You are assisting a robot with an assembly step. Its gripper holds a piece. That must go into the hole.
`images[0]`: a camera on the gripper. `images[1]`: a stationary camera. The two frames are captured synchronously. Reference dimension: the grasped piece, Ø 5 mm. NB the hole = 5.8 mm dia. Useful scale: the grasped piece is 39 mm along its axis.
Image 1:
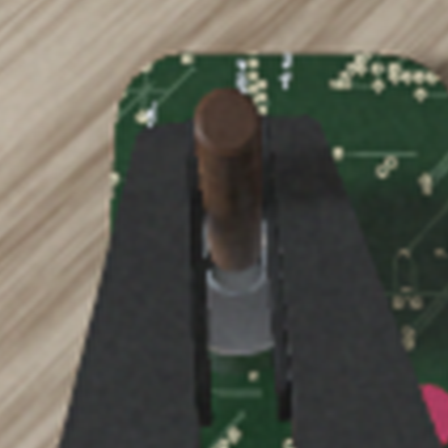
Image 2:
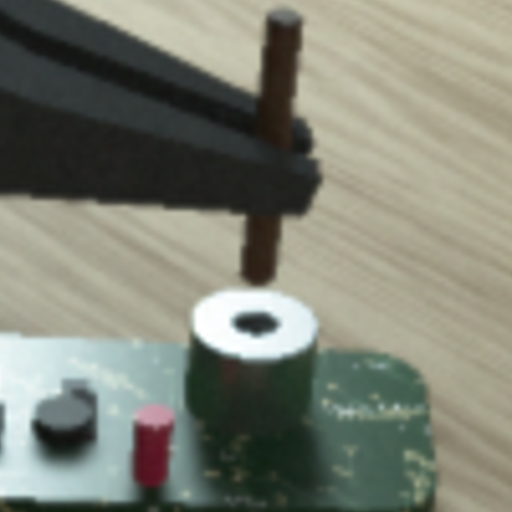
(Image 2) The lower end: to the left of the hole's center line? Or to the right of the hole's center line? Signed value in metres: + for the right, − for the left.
-0.0003
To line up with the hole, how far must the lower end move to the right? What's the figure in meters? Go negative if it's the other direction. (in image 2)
0.0003
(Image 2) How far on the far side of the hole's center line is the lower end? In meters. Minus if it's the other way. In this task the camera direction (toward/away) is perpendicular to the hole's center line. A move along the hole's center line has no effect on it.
0.0000
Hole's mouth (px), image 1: (235, 258)
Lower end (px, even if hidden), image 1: (235, 245)
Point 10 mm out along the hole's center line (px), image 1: (234, 233)
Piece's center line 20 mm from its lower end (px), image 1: (231, 188)
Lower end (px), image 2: (257, 278)
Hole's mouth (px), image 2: (255, 323)
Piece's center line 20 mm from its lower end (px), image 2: (271, 144)
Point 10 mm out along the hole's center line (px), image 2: (262, 257)
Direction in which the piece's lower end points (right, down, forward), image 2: [-0.13, 0.93, 0.34]
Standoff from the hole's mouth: 0.0068 m
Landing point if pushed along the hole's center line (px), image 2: (252, 323)
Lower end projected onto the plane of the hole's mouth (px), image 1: (236, 261)
